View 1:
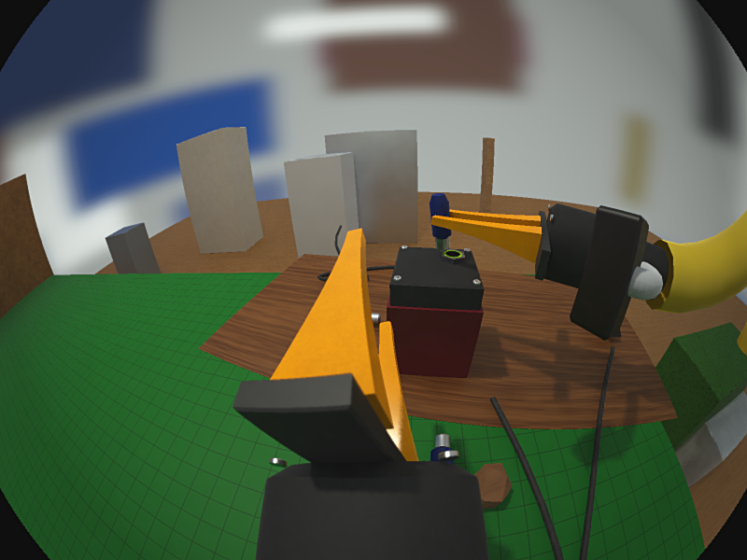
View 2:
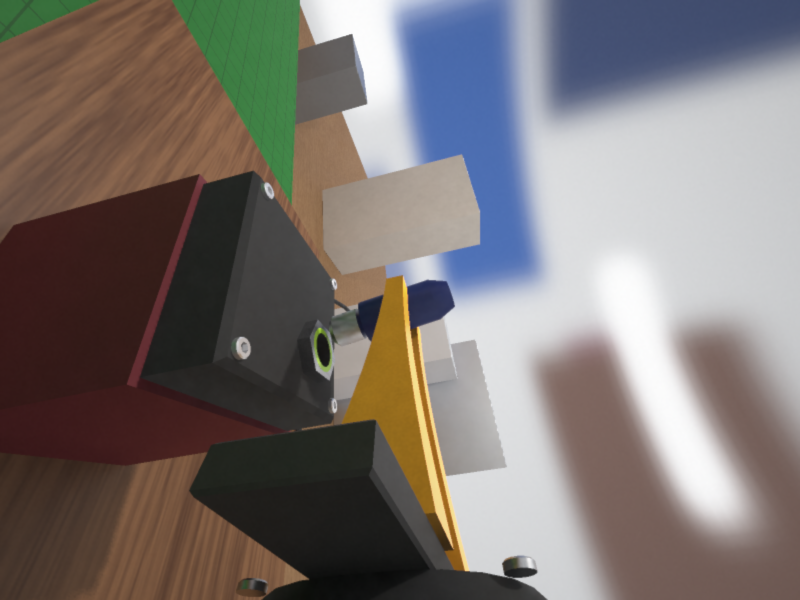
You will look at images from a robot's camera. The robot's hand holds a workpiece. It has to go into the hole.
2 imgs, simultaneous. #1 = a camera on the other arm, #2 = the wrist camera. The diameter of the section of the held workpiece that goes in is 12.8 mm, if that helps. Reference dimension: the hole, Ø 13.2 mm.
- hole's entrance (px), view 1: [452, 253]
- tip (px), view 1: [443, 249]
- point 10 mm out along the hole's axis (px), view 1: [453, 243]
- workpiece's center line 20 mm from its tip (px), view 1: [441, 228]
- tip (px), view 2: [333, 332]
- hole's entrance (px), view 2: [323, 349]
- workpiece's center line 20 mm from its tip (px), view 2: [379, 317]
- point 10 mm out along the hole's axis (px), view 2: [348, 345]
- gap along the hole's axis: 2.3 mm
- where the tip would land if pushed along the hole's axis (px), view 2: [327, 333]
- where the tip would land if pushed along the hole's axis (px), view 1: [442, 251]
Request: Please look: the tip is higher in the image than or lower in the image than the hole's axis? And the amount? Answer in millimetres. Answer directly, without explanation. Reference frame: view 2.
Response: higher, 5.8 mm
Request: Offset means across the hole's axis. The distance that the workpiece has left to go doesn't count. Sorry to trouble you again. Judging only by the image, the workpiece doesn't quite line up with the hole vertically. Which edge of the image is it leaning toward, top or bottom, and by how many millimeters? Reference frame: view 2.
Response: Top, 5.8 mm
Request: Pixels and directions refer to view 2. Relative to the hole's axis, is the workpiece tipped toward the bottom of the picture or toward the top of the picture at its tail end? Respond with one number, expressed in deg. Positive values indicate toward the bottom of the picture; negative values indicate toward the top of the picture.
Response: -7
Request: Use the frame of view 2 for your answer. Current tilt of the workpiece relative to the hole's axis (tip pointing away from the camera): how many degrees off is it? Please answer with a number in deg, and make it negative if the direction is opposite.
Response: -3
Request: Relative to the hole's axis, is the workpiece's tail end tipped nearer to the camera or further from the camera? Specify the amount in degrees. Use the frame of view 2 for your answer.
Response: further, 3°
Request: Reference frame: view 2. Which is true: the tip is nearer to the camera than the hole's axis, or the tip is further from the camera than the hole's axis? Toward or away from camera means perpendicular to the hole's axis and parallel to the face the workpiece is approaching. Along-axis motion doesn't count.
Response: further
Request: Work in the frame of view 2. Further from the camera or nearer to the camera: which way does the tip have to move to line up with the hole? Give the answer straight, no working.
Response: nearer
